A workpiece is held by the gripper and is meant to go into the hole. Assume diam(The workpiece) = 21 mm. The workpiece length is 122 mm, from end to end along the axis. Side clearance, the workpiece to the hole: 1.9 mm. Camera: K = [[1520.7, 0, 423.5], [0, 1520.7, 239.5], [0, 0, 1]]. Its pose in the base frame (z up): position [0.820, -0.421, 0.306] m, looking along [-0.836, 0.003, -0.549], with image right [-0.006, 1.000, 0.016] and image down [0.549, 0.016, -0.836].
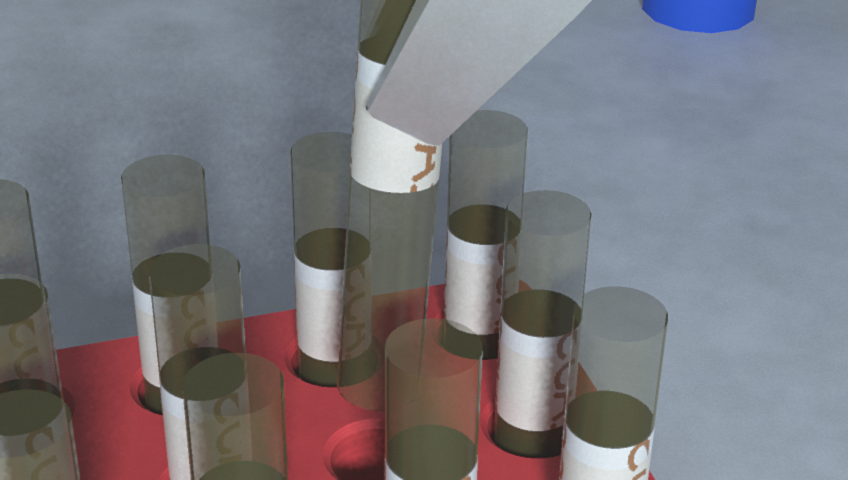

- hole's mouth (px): (377, 453)
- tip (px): (378, 389)
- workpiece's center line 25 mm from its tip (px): (384, 305)
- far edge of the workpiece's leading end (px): (377, 369)
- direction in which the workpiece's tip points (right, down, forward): [-0.08, 0.88, 0.46]
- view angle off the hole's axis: 49°
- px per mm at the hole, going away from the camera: 2.5
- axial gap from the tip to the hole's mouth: 22 mm
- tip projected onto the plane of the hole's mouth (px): (378, 456)
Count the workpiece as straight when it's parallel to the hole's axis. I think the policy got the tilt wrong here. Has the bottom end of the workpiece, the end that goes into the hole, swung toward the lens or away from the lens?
toward
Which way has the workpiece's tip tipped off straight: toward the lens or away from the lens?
Toward the lens, by 5°.
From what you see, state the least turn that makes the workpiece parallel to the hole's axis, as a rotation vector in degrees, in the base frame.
[4, 6, 0]
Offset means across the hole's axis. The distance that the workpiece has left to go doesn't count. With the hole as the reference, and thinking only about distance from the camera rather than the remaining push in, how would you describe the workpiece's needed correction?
Further from the camera
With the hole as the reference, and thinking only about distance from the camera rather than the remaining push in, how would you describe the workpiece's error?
Closer to the camera than the target
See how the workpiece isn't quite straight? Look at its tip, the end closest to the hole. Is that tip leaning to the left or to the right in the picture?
Left
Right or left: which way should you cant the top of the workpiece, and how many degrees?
Left, 4 degrees
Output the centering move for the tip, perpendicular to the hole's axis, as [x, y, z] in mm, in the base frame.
[-1.0, -0.2, 0.0]
